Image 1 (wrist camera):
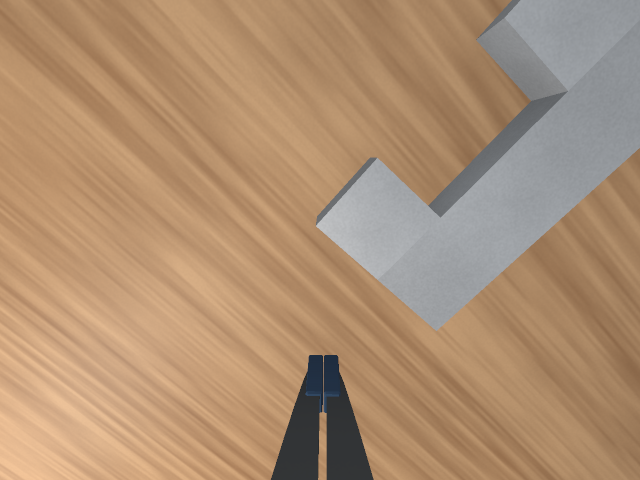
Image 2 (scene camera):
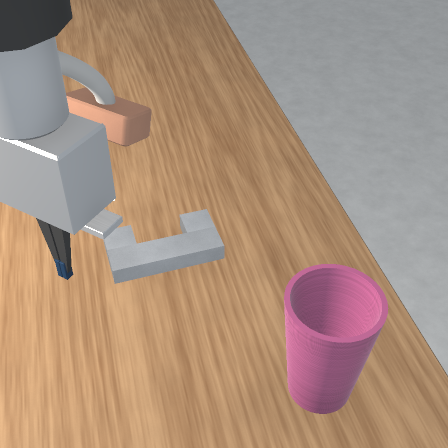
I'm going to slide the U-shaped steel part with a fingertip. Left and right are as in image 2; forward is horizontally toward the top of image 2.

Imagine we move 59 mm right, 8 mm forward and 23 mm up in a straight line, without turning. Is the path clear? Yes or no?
Yes
